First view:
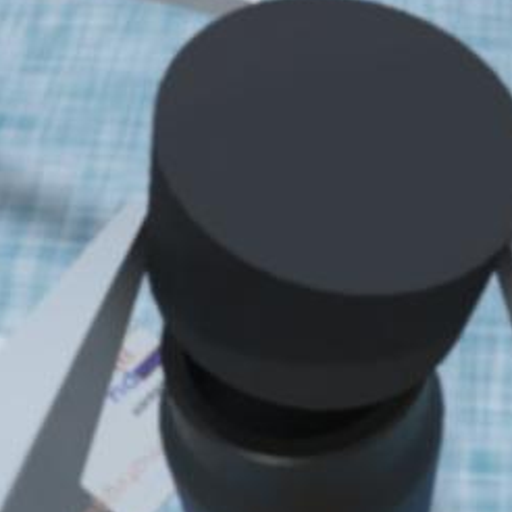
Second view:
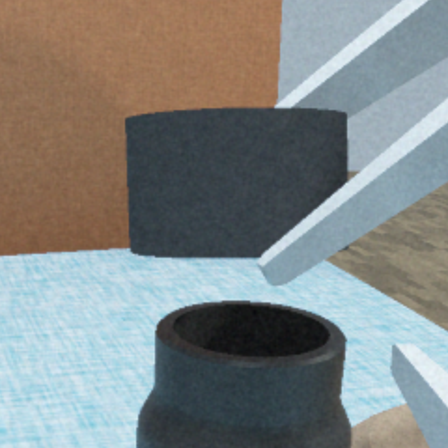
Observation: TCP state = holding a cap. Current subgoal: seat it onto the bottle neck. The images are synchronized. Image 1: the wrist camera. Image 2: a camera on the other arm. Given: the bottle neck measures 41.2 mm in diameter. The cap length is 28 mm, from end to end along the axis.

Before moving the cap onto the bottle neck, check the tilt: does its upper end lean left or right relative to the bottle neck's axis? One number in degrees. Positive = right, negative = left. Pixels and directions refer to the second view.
-4
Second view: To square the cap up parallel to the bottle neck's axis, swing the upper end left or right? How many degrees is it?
4° right
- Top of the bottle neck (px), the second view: (251, 328)
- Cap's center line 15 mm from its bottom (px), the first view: (330, 193)
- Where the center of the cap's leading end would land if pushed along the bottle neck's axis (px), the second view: (235, 325)
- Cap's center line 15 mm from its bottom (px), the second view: (237, 177)
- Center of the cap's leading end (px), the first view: (312, 259)
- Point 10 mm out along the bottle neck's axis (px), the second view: (254, 283)
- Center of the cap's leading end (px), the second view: (239, 248)
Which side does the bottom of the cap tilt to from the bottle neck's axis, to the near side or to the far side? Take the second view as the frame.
Near side
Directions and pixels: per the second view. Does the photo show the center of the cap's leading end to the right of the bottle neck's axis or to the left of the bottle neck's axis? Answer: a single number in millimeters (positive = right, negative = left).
-3.5
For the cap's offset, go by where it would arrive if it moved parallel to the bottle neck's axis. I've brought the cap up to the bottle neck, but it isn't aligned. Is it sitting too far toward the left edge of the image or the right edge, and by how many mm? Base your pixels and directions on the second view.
The left edge, 3.5 mm
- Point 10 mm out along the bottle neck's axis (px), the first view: (292, 301)
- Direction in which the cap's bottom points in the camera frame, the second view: [0.03, 0.98, 0.21]
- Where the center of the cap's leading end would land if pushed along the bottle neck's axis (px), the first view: (315, 323)
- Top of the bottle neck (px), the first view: (295, 337)
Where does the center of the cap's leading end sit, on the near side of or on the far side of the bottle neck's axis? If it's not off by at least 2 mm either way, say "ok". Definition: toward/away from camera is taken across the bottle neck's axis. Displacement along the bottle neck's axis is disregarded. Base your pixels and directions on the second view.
ok
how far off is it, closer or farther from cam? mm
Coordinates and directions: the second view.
farther, 1.5 mm
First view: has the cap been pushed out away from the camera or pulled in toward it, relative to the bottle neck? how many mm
pushed out away from the camera, 2.1 mm
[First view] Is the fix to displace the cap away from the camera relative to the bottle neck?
No
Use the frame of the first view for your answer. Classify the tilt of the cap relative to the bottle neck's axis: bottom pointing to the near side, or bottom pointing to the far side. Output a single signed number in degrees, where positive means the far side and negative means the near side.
1
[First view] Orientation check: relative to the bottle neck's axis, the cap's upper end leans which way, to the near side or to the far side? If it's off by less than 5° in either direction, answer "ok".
ok
